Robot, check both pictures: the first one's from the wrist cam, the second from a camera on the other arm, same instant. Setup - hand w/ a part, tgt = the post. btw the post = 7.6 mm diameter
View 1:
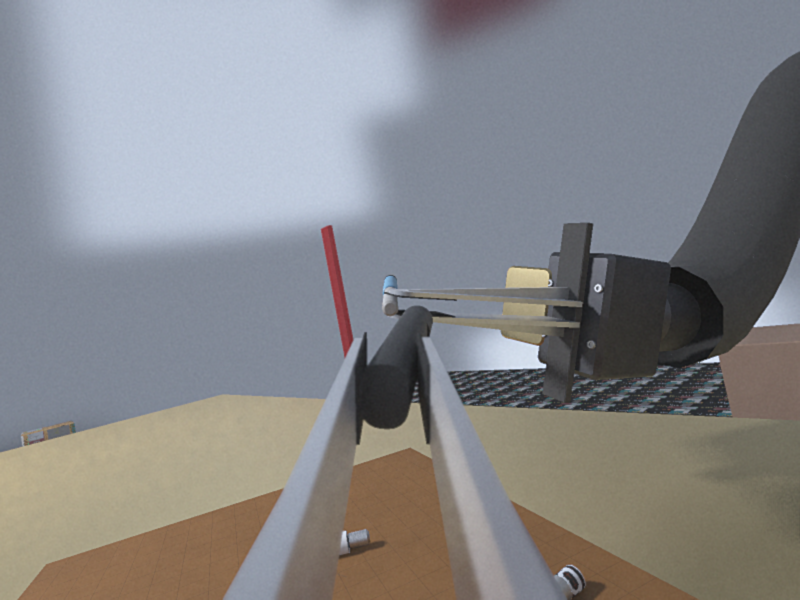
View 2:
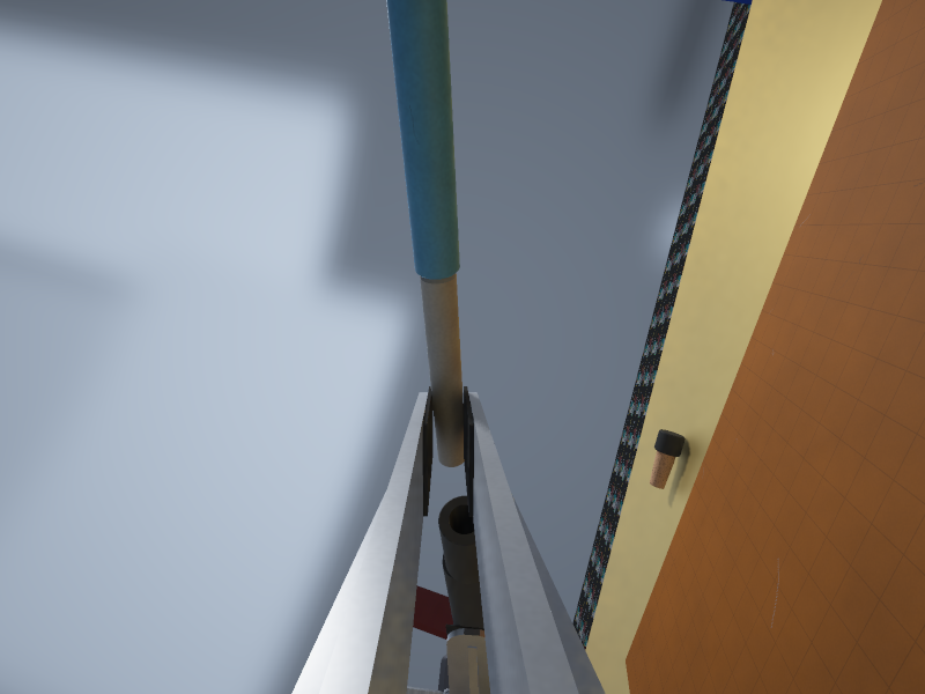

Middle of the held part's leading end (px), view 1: [417, 320]
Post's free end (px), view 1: [390, 308]
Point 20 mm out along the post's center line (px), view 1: [390, 316]
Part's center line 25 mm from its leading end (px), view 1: [412, 332]
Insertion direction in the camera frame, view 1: [0.01, -0.12, 0.99]
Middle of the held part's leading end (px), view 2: [464, 519]
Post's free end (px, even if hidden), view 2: [452, 459]
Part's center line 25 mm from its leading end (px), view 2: [468, 560]
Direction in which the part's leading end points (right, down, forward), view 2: [-0.07, -0.73, -0.68]
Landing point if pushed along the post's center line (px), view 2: [463, 496]
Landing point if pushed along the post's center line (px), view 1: [416, 316]
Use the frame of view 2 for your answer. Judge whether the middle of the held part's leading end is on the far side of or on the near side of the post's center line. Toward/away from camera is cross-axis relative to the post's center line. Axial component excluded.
Near side
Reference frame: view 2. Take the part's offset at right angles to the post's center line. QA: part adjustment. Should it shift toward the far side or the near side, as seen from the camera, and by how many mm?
Far side, 12.4 mm
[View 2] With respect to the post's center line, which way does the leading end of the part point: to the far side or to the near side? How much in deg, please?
8° to the near side
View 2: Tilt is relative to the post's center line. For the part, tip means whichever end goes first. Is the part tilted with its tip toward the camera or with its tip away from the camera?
It's tilted 8° with its tip toward the camera.
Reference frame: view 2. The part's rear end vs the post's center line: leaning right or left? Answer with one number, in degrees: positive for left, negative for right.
-1
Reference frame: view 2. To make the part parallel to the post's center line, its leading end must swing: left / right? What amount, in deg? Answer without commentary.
1° right
